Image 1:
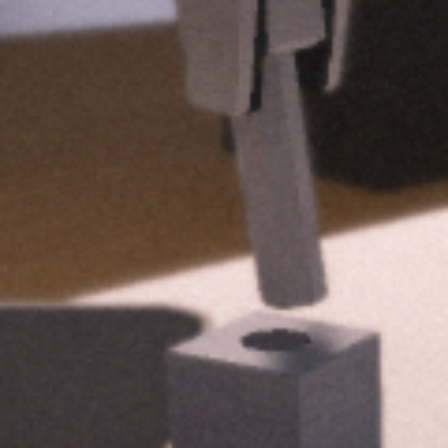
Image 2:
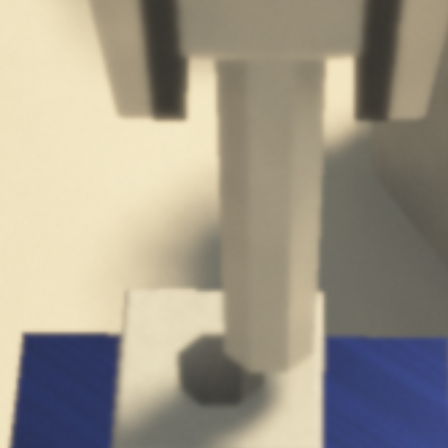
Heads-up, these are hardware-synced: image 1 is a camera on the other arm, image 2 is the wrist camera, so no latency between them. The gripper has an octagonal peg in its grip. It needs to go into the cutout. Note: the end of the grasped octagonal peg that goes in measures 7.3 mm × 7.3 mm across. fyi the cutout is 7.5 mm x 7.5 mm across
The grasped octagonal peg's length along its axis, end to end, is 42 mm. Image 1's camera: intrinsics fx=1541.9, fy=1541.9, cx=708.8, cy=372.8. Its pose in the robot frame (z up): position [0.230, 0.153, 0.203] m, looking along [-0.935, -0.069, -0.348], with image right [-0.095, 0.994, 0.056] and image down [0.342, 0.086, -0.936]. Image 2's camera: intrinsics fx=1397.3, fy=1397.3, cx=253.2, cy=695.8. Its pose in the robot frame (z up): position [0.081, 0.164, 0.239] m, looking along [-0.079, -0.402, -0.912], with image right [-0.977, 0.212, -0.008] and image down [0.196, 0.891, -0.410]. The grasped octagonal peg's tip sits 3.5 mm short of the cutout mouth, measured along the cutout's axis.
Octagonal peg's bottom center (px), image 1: (295, 301)
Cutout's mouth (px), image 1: (275, 340)
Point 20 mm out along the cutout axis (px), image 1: (268, 168)
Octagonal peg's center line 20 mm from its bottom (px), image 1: (268, 129)
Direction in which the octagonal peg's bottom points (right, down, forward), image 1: [0.06, 0.95, 0.31]
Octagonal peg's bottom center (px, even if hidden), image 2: (269, 343)
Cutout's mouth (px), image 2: (219, 368)
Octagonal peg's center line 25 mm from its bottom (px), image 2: (270, 67)
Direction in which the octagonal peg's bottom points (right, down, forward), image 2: [0.01, 0.52, 0.85]
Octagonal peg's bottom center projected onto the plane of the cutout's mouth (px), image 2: (269, 369)
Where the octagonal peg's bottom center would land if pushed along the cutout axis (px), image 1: (296, 329)
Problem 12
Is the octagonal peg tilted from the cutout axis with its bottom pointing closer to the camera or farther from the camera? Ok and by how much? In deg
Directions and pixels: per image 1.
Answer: Closer, 4°
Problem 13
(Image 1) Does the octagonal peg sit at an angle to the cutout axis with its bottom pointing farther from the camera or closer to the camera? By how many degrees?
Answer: Closer, 4°
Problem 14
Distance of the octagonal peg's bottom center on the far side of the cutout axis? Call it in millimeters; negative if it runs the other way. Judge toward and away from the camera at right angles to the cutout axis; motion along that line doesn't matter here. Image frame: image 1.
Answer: +3.4
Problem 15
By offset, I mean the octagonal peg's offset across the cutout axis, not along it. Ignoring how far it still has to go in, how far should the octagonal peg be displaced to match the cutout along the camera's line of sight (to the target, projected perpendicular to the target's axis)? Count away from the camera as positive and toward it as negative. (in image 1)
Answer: -3.4 mm
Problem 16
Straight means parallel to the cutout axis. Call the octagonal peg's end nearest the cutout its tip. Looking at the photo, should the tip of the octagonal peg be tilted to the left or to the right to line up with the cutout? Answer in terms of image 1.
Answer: To the left.
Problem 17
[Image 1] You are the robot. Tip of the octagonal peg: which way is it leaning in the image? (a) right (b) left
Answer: a
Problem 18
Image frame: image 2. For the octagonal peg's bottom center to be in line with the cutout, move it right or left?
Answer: Left
